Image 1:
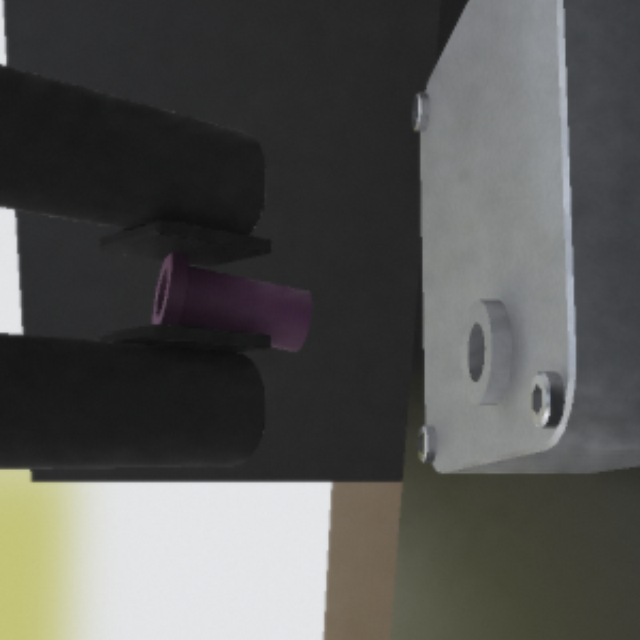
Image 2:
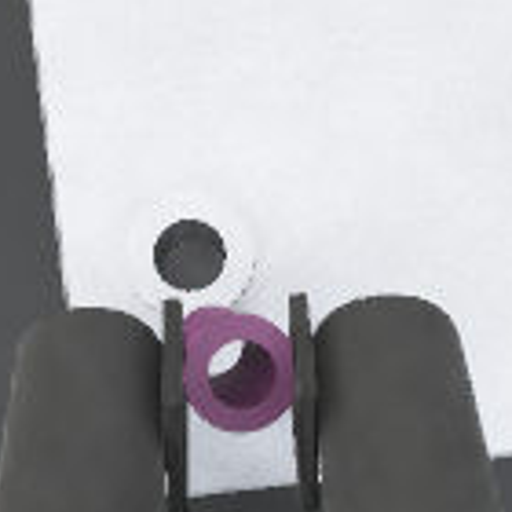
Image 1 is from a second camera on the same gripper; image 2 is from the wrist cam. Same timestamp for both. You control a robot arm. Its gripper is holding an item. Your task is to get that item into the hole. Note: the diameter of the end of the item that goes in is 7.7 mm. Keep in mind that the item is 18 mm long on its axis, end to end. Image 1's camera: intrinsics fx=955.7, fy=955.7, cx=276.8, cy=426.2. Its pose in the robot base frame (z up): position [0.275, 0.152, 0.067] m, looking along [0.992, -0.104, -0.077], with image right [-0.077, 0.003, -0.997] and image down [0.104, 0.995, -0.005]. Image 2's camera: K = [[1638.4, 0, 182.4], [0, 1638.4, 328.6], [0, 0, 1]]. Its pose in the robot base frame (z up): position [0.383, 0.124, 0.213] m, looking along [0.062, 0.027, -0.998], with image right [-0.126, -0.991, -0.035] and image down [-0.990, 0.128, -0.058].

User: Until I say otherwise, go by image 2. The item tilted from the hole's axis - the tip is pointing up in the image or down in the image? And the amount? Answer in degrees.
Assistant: up, 11 deg

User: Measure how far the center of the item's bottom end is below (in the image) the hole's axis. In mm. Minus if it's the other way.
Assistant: 11.3

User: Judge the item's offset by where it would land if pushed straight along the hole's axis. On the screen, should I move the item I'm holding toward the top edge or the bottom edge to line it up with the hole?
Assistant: top

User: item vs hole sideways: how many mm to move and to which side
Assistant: 3.0 mm, left

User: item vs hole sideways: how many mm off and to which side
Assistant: 3.0 mm, right

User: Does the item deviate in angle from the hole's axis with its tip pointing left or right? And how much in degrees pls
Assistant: left, 9 deg

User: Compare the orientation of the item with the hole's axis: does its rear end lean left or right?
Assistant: right
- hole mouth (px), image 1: [476, 352]
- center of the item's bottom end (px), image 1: [301, 321]
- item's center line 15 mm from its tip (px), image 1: [184, 297]
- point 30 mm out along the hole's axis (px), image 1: [260, 350]
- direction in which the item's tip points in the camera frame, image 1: [0.95, 0.16, 0.27]
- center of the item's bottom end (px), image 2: [212, 344]
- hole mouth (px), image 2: [189, 255]
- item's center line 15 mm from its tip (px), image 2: [237, 369]
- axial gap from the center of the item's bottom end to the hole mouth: 25.6 mm
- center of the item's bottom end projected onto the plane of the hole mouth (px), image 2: [215, 355]
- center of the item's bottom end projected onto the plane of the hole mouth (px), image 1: [501, 324]
